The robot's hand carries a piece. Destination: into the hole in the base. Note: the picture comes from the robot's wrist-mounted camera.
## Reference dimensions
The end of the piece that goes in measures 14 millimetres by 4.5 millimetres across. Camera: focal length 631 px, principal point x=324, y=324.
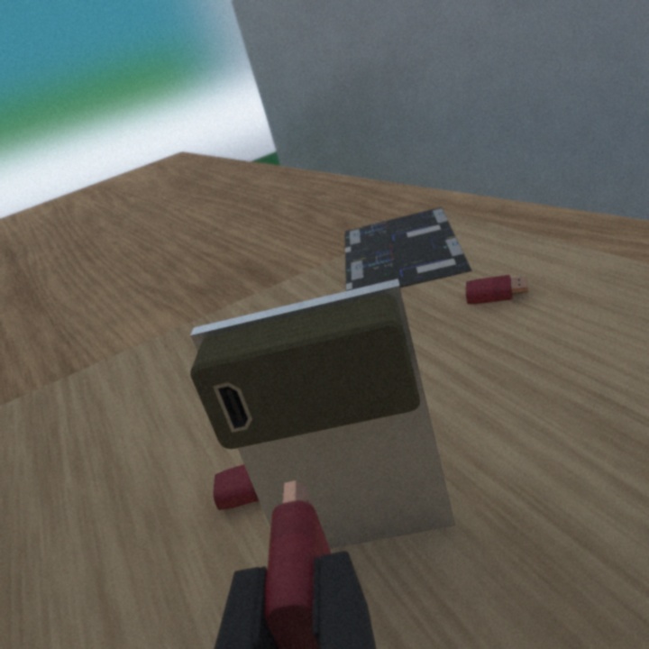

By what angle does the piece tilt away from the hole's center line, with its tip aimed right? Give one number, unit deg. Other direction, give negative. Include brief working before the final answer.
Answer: Tip at x=302, y=502
30 mm back along its center line: x=299, y=617
If it were straight, that would be at x=295, y=616
The difference has a component of 4.4 px right
At about 5.31 px/mm, that's 4.4 / 5.31 = 0.8 mm
Its tail end leans asin(0.8 / 30) = 2° that way, so its tip points left
So: -2
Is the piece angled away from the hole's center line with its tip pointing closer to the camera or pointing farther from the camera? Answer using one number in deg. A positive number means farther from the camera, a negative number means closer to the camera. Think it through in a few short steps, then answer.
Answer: Tip at x=302, y=502
30 mm back along its center line: x=299, y=617
If it were straight, that would be at x=295, y=616
The difference has a component of 0.9 px farther from the camera
At about 3.63 px/mm, that's 0.9 / 3.63 = 0.2 mm
Its tail end leans asin(0.2 / 30) = 0° that way
So: 0
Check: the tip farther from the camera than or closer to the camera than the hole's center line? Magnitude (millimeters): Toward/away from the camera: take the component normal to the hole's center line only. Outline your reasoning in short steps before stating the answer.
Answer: Tip at x=302, y=502, hole at x=234, y=407
Gap along the axis ≈ 41.6 mm
Pushed straight in, it lands at x=308, y=400
Its miss has a component of 17.5 px closer to the camera
Scale that way ≈ 2.86 px/mm
Offset = 17.5 / 2.86 = 6.1 mm
So: 6.1 mm closer
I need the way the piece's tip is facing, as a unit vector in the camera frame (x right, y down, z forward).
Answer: [-0.01, -0.47, 0.88]
